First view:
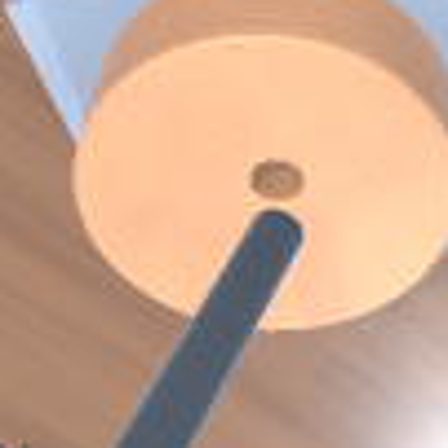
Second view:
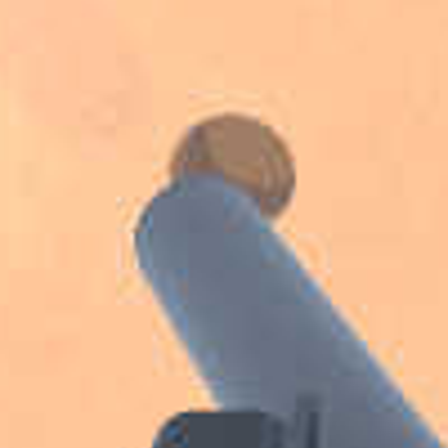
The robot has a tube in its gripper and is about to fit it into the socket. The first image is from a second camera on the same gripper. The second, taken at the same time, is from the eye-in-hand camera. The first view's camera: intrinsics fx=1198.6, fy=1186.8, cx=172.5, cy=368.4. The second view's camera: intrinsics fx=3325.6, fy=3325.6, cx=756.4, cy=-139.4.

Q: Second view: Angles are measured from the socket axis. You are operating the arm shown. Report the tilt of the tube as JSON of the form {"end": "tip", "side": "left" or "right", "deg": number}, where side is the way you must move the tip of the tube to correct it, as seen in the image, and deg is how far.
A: {"end": "tip", "side": "right", "deg": 16}
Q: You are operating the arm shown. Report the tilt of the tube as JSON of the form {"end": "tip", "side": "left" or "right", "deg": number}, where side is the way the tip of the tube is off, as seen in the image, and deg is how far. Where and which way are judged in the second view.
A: {"end": "tip", "side": "left", "deg": 16}
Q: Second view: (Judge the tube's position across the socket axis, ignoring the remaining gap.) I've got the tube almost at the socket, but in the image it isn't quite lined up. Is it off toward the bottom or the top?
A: bottom
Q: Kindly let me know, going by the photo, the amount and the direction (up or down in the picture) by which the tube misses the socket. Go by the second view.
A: Down, 1.3 mm
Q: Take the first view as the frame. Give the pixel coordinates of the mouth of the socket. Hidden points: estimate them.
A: [276, 181]
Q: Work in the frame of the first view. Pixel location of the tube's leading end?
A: [277, 232]
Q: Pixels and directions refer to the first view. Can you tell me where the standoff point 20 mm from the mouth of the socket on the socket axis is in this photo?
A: [266, 281]
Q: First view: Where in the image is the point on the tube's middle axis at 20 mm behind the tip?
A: [226, 319]
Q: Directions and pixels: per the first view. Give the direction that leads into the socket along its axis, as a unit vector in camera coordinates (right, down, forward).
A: [0.12, -0.75, 0.65]
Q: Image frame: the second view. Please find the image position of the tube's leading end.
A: [199, 240]
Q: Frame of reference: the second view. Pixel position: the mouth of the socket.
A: [231, 177]
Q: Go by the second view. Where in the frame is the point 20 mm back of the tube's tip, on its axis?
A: [256, 324]
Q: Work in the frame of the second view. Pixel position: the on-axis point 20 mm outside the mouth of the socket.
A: [182, 249]
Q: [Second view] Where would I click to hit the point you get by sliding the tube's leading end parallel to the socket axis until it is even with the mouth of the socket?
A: [226, 199]
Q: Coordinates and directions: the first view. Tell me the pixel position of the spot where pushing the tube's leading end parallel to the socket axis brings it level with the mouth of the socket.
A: [282, 176]
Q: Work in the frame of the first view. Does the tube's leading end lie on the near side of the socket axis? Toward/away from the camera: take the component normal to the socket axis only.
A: Yes
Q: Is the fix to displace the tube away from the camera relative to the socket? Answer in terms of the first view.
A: Yes
